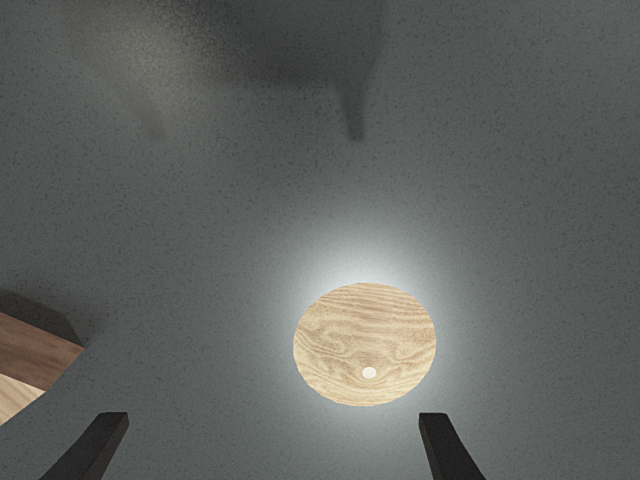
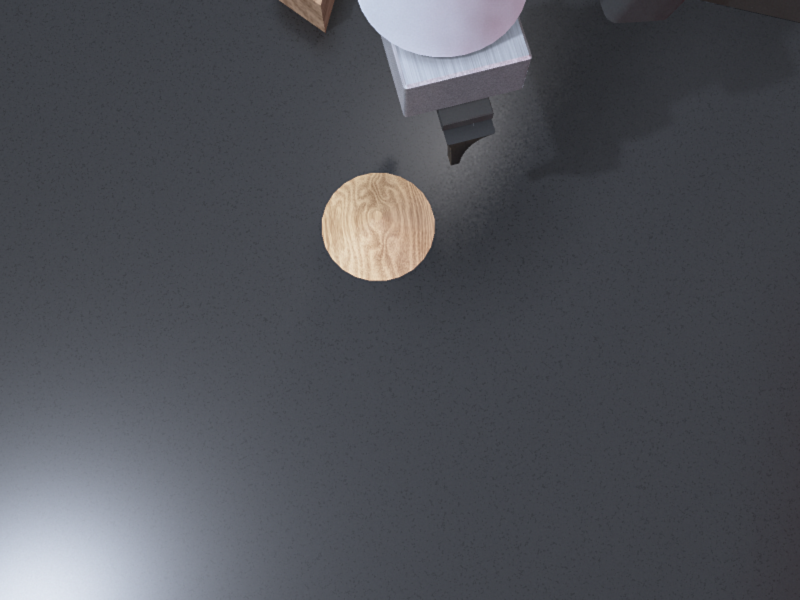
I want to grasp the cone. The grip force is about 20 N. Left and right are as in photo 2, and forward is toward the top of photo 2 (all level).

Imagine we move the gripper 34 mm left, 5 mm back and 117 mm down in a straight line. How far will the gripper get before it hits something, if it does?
About 82 mm
